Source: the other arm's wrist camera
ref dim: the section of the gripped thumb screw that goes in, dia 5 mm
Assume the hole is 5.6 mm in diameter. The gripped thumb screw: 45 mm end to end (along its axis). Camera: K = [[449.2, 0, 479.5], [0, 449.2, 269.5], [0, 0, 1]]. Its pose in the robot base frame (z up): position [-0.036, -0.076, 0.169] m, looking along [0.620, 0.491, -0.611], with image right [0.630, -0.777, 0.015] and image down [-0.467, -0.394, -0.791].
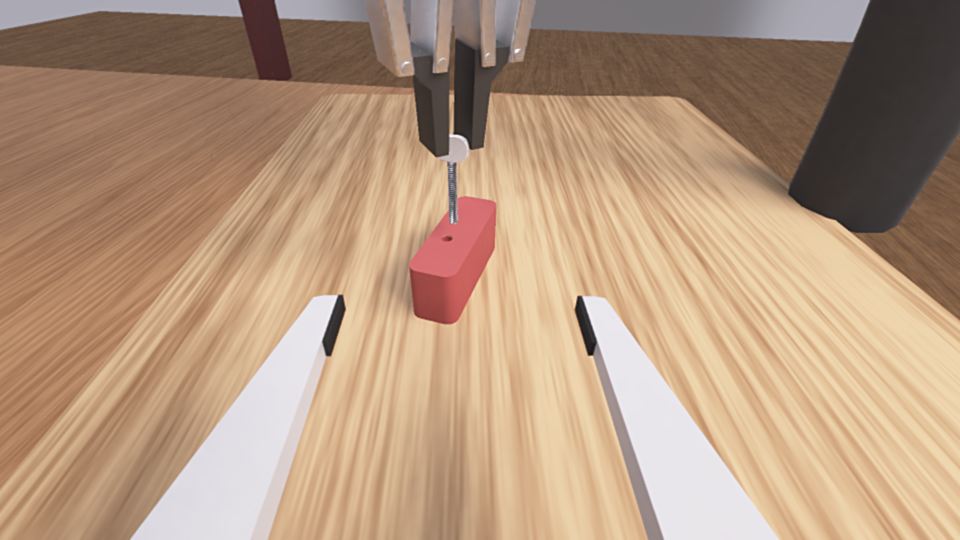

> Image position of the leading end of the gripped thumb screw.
[453, 222]
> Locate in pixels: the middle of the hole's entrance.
[446, 238]
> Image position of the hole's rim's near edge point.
[446, 240]
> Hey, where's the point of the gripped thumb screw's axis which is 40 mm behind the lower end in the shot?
[451, 146]
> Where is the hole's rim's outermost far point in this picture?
[446, 235]
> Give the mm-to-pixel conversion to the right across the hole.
1.8
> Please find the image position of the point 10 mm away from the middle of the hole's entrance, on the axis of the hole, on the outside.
[446, 222]
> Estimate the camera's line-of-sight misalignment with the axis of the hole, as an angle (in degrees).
56°
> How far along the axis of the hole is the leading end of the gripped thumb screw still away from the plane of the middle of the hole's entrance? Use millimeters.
10.0 mm
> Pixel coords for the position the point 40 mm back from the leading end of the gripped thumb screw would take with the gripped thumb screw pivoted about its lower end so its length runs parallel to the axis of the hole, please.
[451, 150]
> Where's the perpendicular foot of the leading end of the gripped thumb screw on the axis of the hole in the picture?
[446, 222]
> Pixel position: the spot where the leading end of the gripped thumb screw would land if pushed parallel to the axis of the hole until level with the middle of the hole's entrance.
[453, 237]
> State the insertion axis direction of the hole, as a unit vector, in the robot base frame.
[0.00, 0.00, -1.00]
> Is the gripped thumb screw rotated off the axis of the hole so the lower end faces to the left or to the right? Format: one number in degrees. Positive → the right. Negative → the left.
0
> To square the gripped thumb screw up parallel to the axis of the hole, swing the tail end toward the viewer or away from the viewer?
Toward
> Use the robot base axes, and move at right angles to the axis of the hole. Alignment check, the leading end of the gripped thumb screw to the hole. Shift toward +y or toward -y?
+y
